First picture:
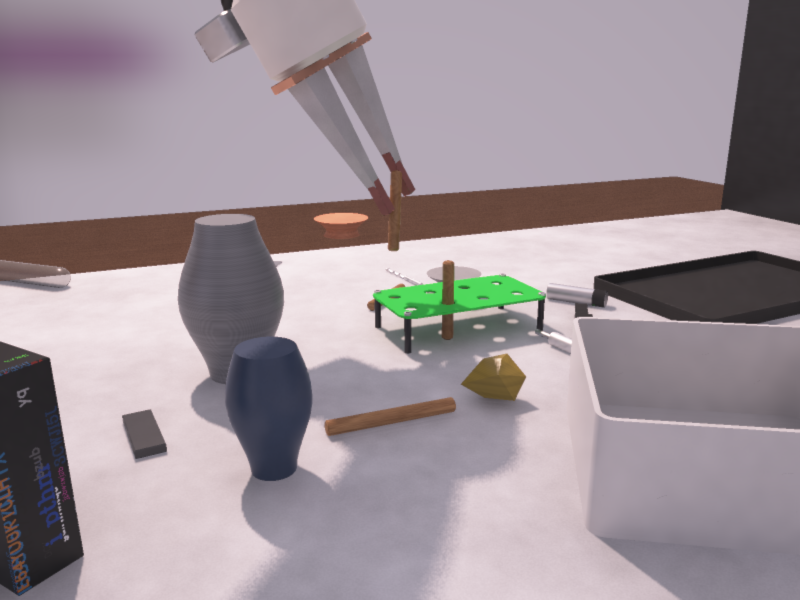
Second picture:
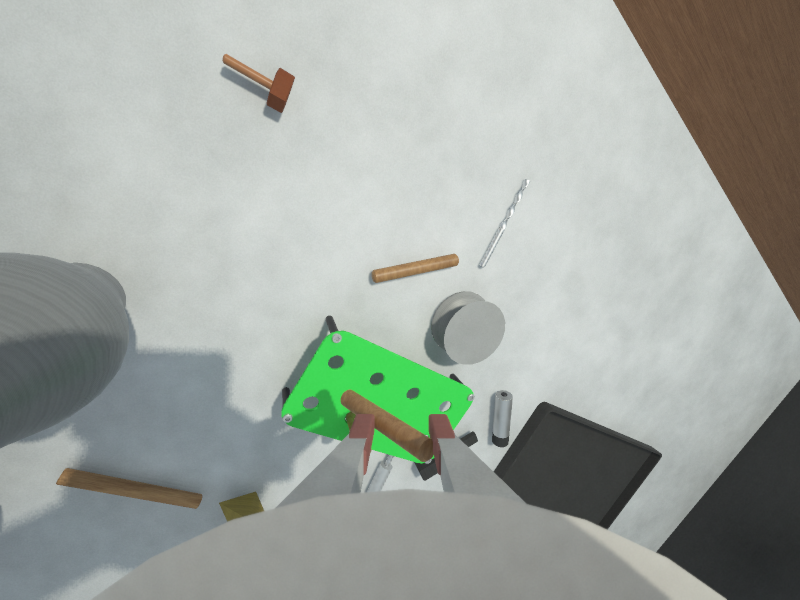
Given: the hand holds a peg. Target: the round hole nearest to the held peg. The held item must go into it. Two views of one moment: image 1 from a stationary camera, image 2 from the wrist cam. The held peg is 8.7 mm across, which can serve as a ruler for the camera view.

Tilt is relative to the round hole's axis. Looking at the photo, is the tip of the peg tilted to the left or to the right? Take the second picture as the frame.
To the left.

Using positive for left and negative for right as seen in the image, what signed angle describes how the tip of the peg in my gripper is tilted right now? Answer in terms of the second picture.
21°

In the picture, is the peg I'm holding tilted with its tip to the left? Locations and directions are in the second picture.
Yes

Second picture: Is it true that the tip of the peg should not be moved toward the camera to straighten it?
No

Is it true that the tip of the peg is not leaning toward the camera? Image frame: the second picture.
Yes
